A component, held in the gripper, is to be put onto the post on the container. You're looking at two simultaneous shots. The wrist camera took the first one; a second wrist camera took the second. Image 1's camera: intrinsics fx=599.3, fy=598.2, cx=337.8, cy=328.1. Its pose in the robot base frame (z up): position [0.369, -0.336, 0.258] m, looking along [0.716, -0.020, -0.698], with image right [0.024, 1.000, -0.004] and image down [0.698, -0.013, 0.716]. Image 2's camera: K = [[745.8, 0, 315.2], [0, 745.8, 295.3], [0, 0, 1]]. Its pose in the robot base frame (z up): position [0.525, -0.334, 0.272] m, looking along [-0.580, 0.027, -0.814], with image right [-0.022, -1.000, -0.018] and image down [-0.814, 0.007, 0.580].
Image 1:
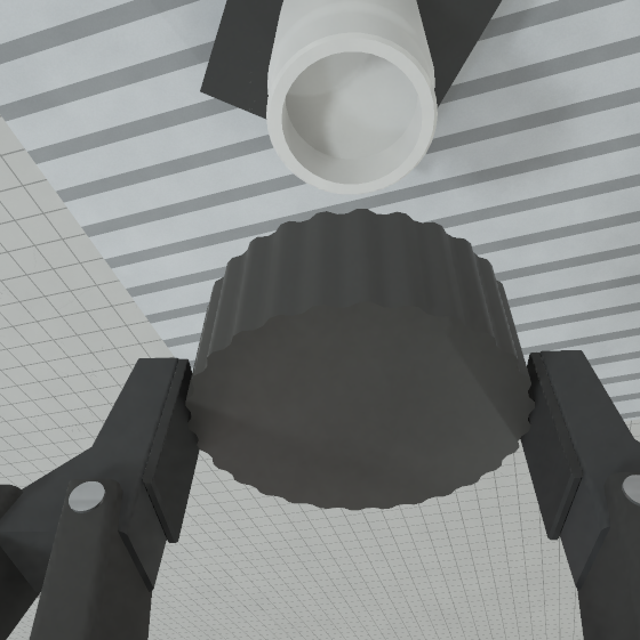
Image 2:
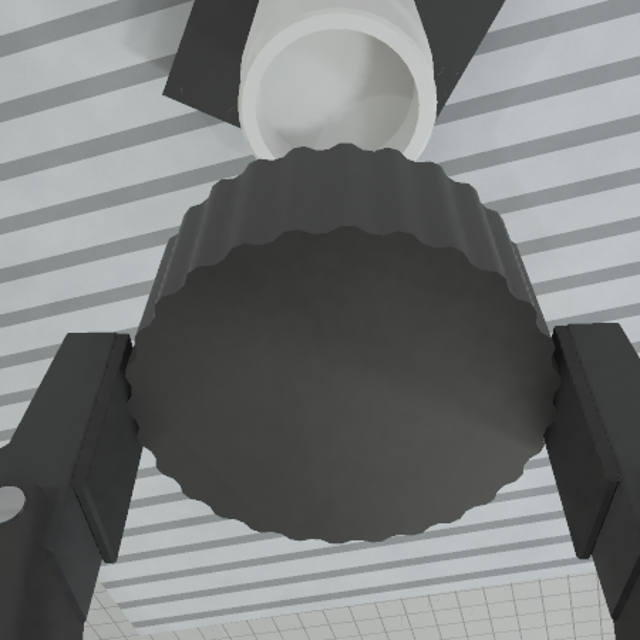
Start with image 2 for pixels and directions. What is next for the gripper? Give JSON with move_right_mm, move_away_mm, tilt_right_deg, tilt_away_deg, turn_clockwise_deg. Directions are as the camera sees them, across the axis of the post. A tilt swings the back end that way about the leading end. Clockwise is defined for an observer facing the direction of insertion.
{"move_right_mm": 0.0, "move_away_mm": 0.5, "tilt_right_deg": 0, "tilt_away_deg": 0, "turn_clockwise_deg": 0}
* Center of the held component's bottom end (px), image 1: [356, 333]
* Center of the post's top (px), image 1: [351, 123]
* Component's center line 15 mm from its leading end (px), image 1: [358, 394]
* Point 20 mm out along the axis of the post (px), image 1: [352, 158]
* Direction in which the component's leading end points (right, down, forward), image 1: [0.00, -0.71, 0.70]
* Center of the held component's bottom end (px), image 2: [340, 312]
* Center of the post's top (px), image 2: [337, 112]
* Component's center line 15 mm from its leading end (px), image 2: [340, 376]
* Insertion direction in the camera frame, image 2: [0.02, -0.58, 0.81]
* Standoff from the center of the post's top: 85.2 mm
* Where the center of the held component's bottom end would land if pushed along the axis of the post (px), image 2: [337, 110]
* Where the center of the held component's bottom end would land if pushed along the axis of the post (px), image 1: [351, 125]
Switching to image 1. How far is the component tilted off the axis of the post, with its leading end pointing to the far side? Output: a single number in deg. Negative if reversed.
0
